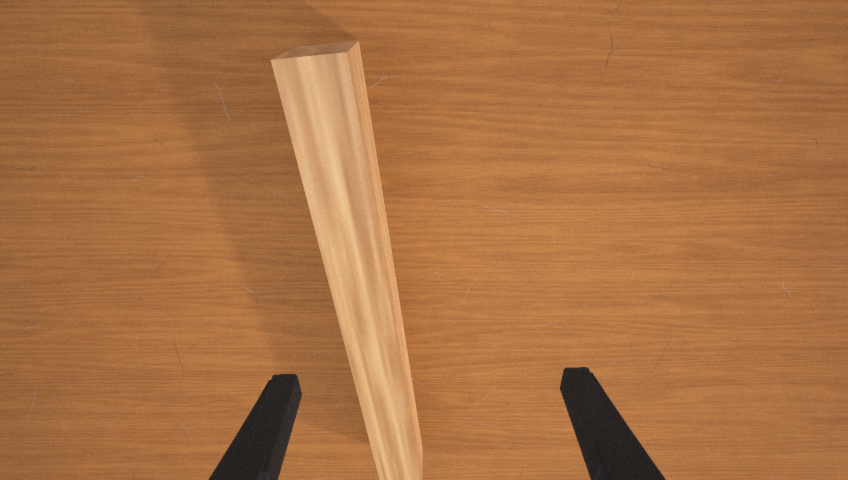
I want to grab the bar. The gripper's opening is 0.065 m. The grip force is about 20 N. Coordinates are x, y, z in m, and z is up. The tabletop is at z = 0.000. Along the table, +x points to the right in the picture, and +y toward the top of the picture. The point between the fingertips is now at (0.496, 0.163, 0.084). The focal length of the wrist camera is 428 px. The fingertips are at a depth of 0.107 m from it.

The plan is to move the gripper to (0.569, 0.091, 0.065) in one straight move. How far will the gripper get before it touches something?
All the way

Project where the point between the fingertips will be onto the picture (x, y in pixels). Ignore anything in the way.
(623, 468)
